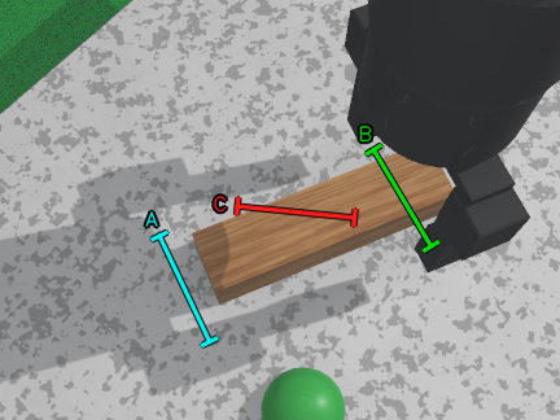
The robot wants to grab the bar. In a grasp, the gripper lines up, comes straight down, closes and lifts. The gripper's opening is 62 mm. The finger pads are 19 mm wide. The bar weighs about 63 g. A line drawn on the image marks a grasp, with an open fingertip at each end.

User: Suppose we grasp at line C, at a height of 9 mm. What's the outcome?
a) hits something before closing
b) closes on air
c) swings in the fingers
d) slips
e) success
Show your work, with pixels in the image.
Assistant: Open fingertips: [237, 206] and [354, 217]
Way in: a finger hits the bar at [383, 194].
Answer: a
